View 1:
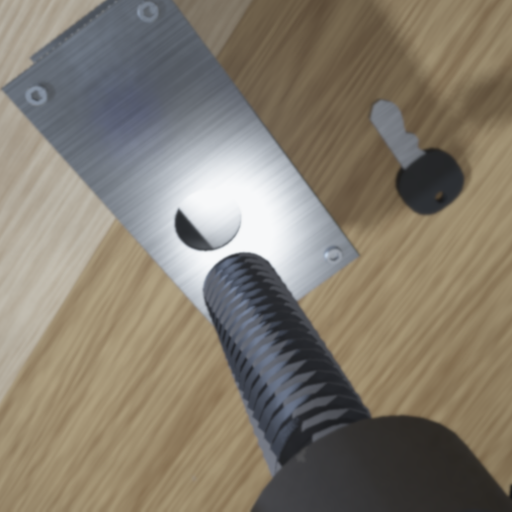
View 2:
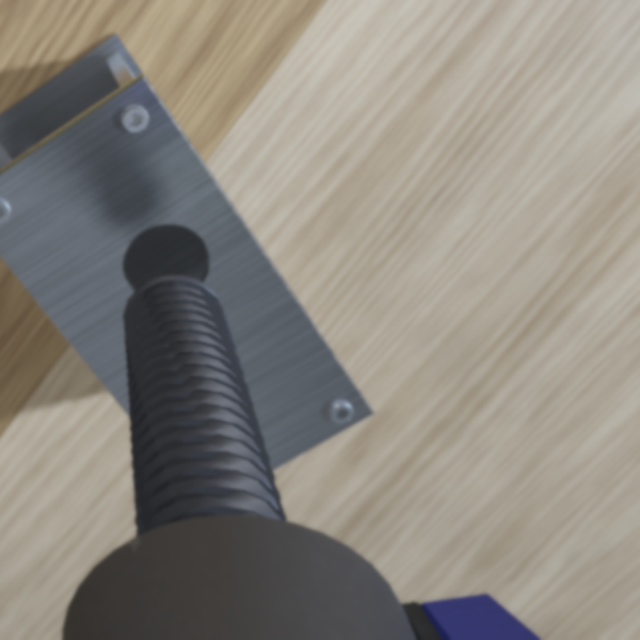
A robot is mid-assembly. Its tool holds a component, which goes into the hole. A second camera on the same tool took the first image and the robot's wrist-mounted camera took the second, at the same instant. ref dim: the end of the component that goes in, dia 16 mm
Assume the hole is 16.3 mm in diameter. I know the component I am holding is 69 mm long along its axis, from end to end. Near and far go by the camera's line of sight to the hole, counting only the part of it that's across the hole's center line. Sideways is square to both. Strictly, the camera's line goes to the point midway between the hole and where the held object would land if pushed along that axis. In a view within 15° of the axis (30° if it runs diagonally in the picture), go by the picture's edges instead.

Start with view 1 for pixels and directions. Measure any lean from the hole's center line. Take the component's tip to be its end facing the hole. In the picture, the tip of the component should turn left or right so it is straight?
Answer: right

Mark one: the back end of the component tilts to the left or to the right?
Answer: right

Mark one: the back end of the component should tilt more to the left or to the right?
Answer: left

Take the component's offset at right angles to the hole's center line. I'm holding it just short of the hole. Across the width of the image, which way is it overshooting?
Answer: To the right.

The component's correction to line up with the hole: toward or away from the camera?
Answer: Toward

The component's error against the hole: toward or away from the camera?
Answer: Away
